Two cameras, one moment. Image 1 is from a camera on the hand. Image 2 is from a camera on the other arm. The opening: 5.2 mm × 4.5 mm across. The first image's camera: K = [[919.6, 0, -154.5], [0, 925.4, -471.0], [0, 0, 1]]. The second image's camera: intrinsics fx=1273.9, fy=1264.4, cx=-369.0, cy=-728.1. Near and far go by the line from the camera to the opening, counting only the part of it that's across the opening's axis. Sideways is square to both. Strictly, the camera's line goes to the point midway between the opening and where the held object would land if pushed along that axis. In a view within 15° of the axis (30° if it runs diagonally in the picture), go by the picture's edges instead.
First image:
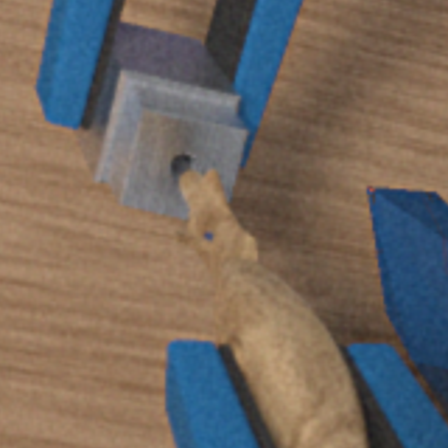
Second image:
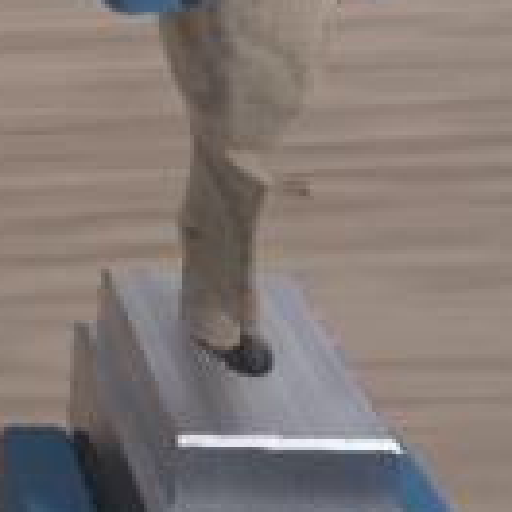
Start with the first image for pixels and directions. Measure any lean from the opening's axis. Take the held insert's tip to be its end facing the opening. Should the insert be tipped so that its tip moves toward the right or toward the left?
Its tip should move toward the left.
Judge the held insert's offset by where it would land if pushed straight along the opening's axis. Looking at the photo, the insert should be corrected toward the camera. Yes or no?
Yes
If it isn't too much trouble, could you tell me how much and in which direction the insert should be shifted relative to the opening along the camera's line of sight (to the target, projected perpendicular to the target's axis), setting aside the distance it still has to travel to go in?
2.2 mm toward the camera
